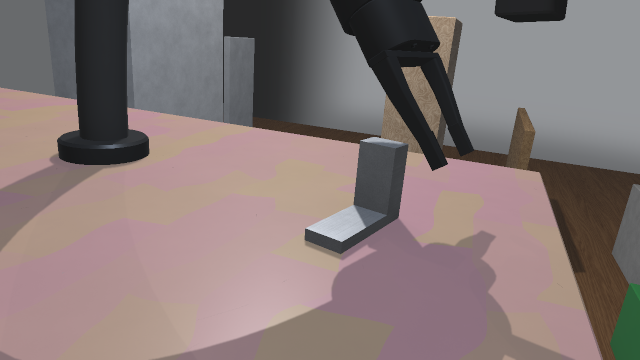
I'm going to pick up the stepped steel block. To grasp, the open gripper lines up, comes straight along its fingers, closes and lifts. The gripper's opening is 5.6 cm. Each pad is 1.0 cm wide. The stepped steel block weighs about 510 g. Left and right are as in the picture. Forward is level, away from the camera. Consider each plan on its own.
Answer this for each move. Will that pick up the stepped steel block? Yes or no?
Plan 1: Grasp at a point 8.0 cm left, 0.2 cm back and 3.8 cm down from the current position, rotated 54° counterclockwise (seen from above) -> No
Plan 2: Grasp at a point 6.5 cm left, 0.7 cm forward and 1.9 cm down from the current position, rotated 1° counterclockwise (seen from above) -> Yes
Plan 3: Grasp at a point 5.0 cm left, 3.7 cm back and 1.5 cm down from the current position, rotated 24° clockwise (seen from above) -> No
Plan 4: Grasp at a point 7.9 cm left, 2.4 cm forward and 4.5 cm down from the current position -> No
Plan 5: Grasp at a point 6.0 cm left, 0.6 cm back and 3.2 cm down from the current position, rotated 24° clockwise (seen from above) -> Yes
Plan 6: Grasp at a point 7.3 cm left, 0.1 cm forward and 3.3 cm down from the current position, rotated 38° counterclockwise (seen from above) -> No
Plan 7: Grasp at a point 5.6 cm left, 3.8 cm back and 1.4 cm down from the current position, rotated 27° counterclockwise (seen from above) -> No
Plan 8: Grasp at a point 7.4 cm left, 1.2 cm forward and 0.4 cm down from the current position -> No
